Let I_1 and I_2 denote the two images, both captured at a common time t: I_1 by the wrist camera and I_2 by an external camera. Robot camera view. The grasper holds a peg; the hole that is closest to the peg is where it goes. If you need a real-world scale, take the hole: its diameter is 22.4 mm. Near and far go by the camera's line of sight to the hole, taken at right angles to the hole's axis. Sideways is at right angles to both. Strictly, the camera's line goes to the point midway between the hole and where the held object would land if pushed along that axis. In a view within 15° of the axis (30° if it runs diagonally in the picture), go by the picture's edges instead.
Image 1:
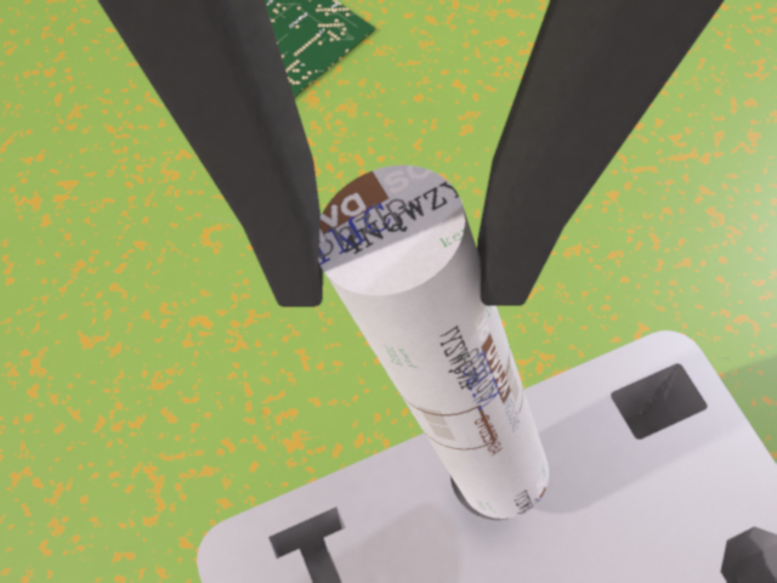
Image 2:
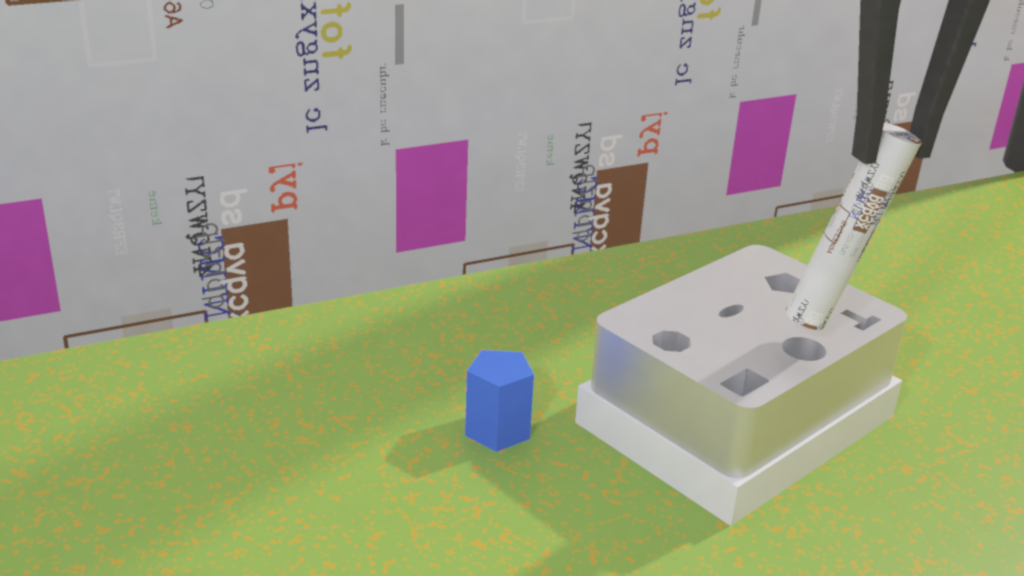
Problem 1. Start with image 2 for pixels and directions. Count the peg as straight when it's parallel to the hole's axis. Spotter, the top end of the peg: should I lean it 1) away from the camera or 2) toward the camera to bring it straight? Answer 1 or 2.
2
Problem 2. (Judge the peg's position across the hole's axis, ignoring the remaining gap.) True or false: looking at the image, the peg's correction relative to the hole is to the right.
True
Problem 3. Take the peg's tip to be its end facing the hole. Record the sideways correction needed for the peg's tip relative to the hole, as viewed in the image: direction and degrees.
Right, 14°
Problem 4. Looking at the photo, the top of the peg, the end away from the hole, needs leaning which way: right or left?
left
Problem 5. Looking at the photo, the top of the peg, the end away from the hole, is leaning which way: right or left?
right
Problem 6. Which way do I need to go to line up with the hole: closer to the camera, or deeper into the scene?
Closer to the camera.
